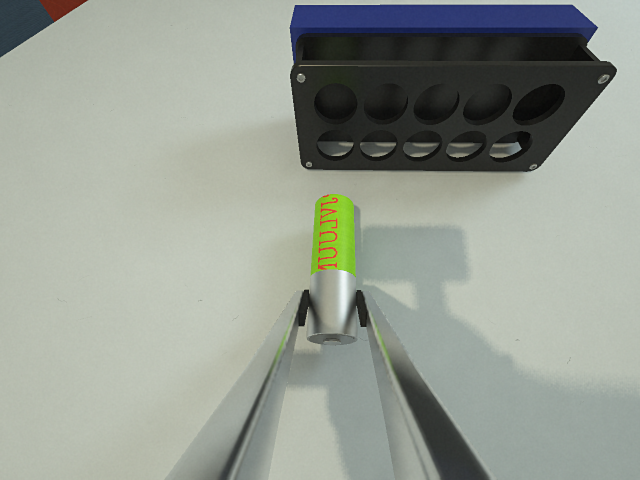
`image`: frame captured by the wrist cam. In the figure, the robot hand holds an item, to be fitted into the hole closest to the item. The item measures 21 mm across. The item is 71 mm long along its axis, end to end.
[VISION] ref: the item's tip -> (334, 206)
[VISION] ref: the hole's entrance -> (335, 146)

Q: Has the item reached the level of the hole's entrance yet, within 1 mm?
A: No
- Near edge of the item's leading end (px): (334, 193)
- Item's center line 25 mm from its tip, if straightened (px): (333, 245)
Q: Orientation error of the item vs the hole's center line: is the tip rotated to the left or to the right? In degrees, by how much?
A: 0°
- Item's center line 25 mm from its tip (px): (333, 245)
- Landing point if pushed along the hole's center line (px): (335, 152)
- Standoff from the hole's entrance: 43.1 mm
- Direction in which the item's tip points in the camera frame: [0.02, -0.85, 0.53]
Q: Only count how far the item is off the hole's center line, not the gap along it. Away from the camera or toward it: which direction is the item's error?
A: Away from the camera.
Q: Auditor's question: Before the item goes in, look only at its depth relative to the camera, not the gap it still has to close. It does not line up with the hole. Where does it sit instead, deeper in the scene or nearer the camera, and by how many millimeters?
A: Deeper in the scene, 4.9 mm
